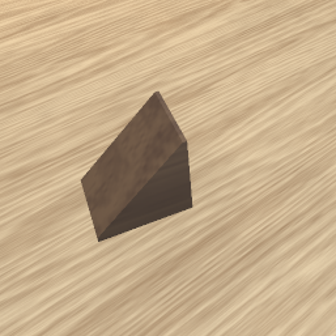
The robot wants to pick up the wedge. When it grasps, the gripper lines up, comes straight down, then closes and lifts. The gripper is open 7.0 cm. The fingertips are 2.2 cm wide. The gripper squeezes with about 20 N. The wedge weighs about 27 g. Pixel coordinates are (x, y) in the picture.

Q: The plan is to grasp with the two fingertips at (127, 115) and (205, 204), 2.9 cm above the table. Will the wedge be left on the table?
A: No
